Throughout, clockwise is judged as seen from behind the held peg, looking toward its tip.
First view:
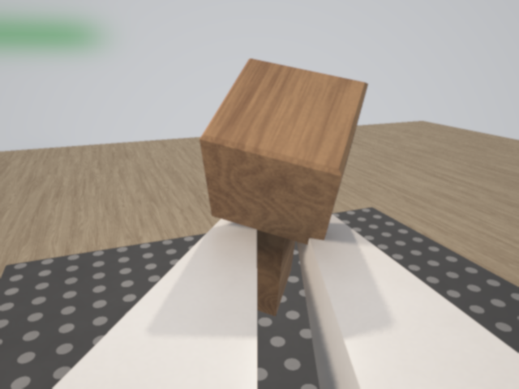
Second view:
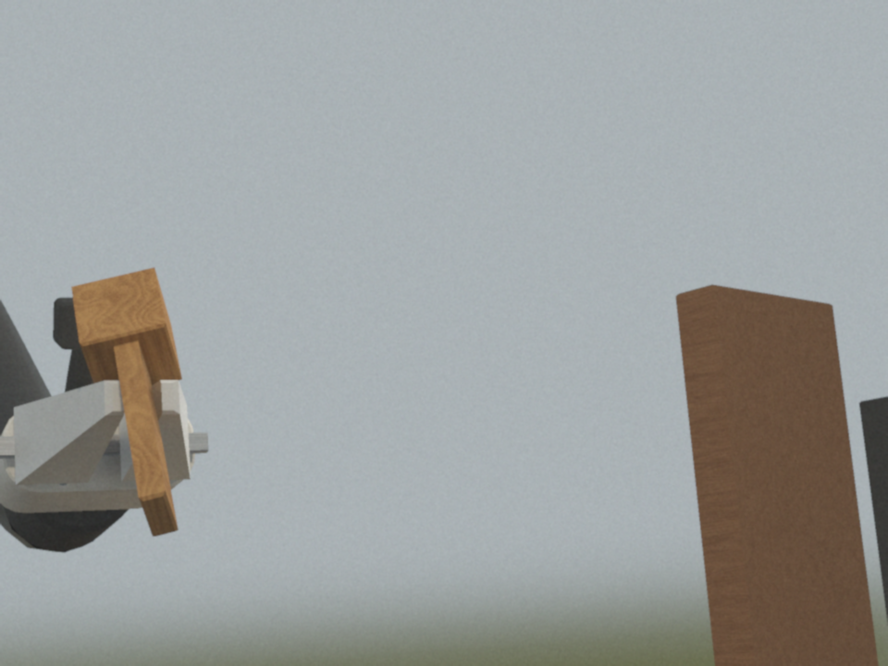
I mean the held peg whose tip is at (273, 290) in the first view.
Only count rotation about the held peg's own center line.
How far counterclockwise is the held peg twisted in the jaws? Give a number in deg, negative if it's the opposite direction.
-19
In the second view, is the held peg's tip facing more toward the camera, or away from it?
Toward
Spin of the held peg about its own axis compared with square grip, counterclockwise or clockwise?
Clockwise
